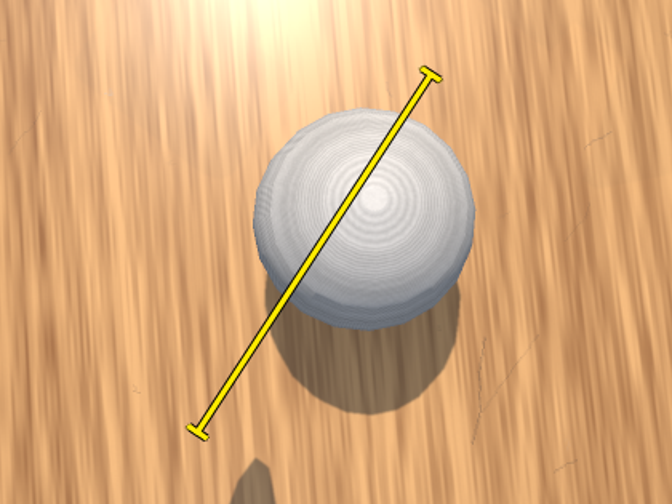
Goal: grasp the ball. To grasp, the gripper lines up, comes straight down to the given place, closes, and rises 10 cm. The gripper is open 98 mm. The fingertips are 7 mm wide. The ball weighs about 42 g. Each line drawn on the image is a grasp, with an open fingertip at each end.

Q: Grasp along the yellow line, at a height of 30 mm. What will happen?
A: It's held firmly, and lifts cleanly.
